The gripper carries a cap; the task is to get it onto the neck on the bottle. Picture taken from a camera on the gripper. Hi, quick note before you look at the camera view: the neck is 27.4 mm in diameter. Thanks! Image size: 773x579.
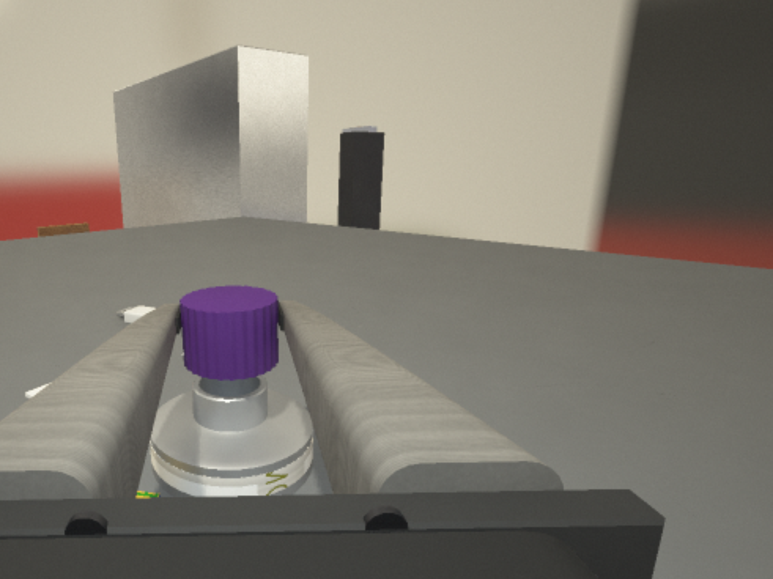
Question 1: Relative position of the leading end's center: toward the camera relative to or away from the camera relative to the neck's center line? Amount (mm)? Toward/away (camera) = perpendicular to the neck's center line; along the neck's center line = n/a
1 mm toward

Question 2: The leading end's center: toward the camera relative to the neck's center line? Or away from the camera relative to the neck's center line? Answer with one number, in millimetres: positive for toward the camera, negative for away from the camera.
1

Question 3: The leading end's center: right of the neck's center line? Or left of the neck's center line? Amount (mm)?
1 mm right
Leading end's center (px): (231, 359)
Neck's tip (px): (229, 382)
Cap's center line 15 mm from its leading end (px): (229, 319)
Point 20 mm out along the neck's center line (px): (228, 330)
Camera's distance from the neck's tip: 17.7 cm
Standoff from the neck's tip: 9 mm
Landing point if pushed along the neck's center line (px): (231, 383)
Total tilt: 1°
